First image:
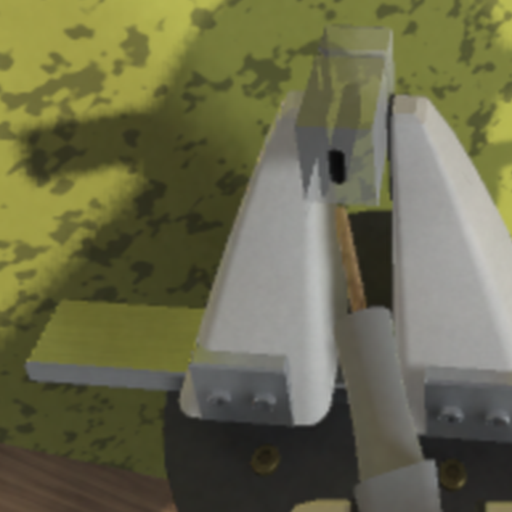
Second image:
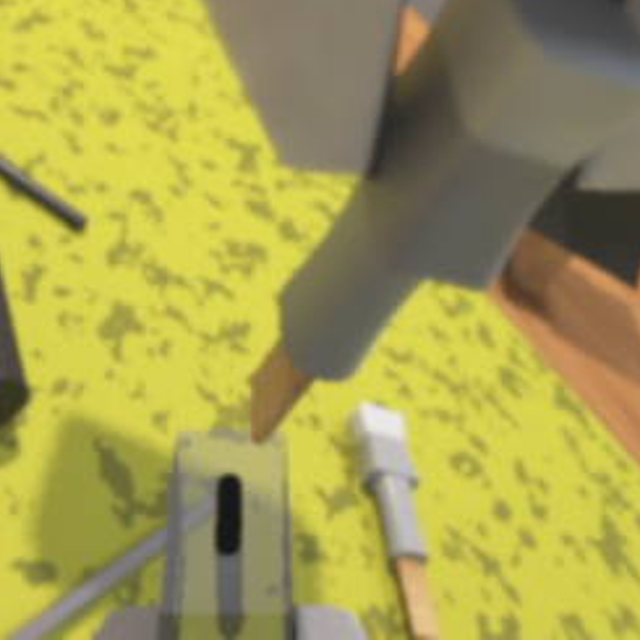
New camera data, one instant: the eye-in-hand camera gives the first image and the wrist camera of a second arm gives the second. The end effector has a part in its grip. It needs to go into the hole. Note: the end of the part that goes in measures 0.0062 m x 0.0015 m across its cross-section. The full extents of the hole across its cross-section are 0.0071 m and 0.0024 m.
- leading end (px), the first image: [340, 219]
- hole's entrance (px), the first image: [337, 167]
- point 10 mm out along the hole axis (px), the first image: [323, 227]
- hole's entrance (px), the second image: [228, 512]
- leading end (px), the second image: [258, 408]
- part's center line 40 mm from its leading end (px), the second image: [508, 71]
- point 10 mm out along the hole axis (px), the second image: [227, 440]
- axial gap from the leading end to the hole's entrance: 10.5 mm
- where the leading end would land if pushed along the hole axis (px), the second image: [257, 484]
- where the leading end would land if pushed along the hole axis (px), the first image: [354, 155]
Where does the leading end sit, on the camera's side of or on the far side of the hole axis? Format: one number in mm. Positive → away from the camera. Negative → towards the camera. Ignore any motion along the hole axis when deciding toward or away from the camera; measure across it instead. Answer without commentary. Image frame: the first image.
-3.0
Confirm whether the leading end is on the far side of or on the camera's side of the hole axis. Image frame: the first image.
camera's side
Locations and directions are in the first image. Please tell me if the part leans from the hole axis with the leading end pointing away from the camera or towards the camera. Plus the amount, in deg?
towards, 5 degrees
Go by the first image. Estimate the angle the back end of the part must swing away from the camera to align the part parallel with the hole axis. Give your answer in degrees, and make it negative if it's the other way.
-5
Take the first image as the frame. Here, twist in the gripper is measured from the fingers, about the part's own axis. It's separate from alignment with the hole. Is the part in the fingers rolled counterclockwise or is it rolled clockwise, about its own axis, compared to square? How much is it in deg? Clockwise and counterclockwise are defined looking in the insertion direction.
clockwise, 1 degree
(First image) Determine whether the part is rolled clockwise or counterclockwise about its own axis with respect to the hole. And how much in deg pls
0 degrees
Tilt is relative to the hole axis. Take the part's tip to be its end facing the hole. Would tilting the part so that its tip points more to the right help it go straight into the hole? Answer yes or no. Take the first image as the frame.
yes
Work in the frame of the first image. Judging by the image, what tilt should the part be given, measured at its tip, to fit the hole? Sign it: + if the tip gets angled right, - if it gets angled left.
21°
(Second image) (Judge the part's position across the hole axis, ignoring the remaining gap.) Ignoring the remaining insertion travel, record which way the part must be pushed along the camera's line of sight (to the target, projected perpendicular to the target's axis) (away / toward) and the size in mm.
Toward, 2.4 mm
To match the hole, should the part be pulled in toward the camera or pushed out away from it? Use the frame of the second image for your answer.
Pulled in
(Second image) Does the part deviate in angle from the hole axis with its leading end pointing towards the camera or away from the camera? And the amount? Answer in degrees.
away, 10 degrees
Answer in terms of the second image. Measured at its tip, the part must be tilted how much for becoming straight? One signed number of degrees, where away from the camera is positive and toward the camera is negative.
-10°
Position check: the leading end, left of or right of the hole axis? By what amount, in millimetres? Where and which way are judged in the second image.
right, 2.6 mm
